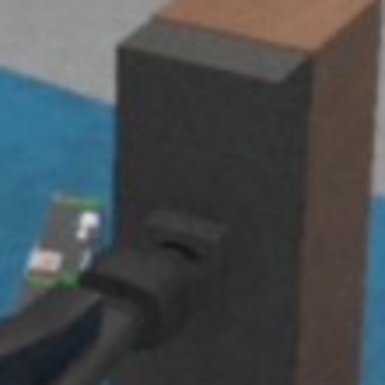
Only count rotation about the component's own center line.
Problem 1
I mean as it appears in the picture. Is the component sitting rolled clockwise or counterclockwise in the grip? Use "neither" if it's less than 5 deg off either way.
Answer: neither

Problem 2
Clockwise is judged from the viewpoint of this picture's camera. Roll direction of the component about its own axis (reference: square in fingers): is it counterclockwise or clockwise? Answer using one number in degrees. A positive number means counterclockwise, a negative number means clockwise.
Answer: 0
